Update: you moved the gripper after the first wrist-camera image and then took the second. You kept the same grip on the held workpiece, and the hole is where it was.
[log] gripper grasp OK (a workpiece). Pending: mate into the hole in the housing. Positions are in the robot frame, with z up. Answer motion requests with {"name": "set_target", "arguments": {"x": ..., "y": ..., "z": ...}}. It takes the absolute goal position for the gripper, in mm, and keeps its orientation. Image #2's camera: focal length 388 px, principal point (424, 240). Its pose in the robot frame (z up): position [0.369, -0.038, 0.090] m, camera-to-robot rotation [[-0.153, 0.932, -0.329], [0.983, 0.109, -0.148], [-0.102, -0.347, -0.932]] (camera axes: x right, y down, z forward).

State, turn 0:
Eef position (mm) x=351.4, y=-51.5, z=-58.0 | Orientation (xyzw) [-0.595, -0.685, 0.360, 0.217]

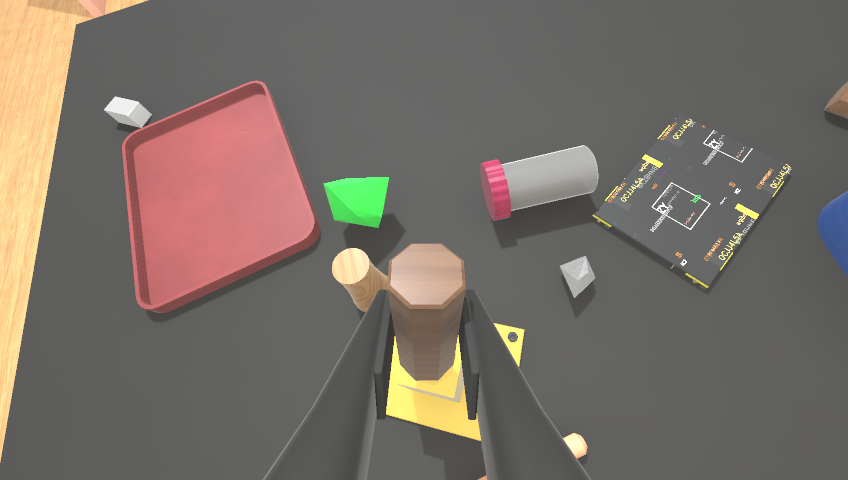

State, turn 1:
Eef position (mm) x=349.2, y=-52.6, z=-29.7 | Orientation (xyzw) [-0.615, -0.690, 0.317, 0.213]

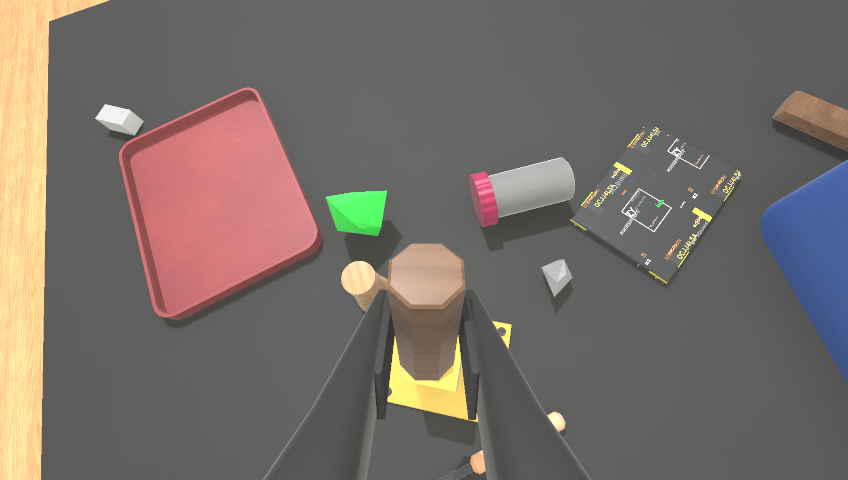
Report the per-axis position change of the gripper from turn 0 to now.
x=-2.2, y=-1.1, z=28.3

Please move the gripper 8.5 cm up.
{"name": "set_target", "arguments": {"x": 349.2, "y": -52.6, "z": 55.3}}

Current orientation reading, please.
[-0.615, -0.690, 0.317, 0.213]
